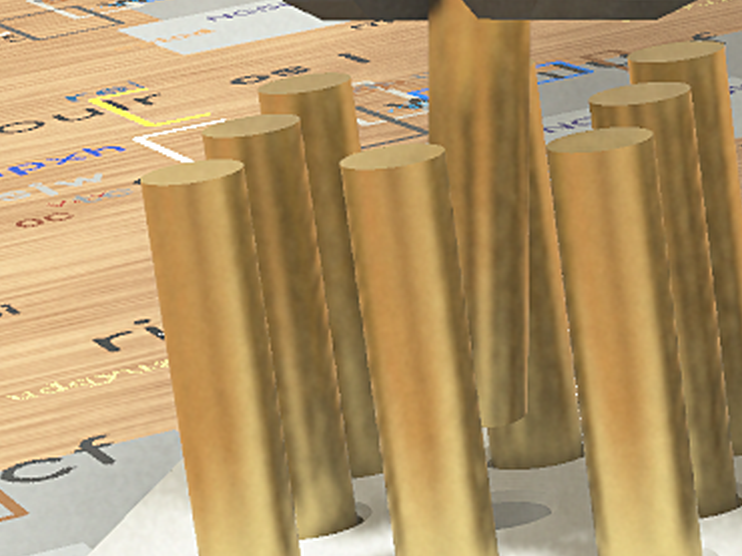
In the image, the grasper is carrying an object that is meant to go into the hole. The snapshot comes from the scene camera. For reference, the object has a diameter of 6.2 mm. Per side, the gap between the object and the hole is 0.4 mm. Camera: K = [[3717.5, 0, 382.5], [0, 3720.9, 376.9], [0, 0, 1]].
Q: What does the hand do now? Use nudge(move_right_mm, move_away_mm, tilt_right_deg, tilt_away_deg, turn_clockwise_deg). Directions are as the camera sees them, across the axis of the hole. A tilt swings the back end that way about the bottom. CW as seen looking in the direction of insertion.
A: nudge(0.3, -0.2, -7, 5, 0)
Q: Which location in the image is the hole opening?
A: (495, 510)
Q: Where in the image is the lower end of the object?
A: (478, 410)
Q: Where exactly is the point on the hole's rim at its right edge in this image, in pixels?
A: (550, 503)
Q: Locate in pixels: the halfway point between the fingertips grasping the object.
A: (491, 20)
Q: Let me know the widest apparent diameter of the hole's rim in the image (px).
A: 110 px
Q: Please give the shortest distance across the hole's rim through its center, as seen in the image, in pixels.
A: 33 px
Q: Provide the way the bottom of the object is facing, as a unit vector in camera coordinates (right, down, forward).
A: [0.01, 0.94, 0.35]
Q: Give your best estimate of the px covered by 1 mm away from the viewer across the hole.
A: 4.7
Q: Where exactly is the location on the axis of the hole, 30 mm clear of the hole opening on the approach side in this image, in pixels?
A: (433, 45)
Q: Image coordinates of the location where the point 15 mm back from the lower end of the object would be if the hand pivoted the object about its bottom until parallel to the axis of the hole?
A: (447, 178)
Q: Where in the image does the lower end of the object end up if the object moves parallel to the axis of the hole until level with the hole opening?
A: (491, 509)
